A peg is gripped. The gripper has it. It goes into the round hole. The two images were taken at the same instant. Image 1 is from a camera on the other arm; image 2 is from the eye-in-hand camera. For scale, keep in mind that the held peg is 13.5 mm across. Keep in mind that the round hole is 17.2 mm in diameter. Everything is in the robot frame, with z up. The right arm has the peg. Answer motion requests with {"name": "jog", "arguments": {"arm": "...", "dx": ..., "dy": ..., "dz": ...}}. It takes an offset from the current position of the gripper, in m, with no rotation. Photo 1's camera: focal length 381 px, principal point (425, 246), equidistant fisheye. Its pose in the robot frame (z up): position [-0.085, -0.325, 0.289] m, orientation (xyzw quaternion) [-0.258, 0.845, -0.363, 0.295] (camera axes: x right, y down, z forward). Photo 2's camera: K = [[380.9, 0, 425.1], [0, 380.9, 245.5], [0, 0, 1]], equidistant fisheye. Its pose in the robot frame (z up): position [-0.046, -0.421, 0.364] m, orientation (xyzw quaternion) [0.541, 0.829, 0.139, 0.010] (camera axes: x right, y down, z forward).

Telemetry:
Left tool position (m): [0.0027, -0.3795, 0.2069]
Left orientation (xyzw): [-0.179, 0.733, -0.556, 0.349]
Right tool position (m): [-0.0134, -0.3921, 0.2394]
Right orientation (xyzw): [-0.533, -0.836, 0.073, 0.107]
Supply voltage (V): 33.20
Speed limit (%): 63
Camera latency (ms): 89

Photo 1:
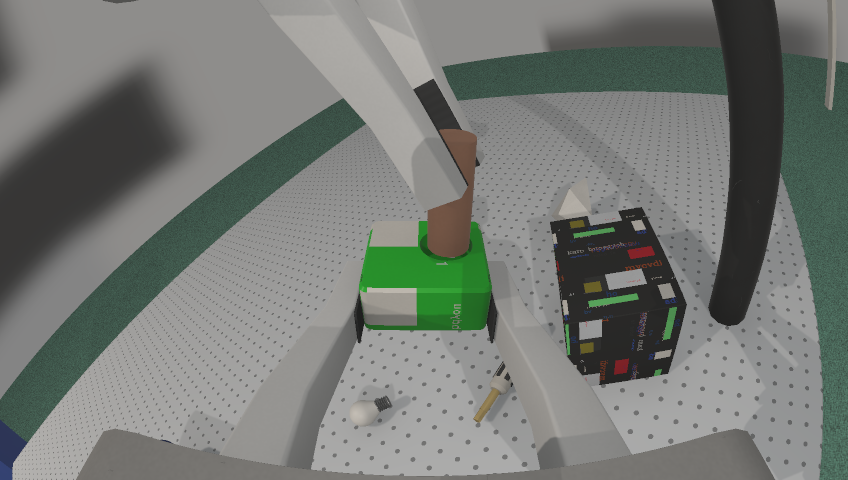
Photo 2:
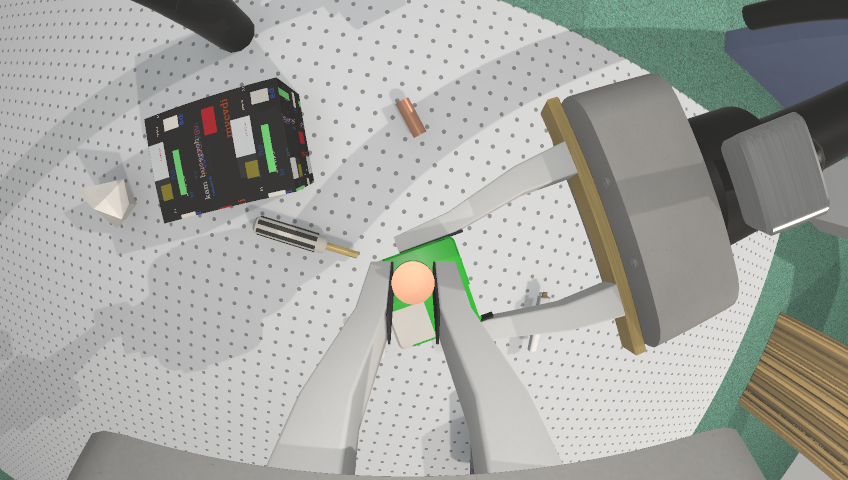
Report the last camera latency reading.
89 ms
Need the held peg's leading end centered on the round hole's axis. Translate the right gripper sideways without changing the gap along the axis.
{"name": "jog", "arguments": {"arm": "right", "dx": 0.0007, "dy": 0.0002, "dz": 0.0002}}
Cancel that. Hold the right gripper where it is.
{"name": "jog", "arguments": {"arm": "right", "dx": 0.0000, "dy": 0.0000, "dz": 0.0000}}
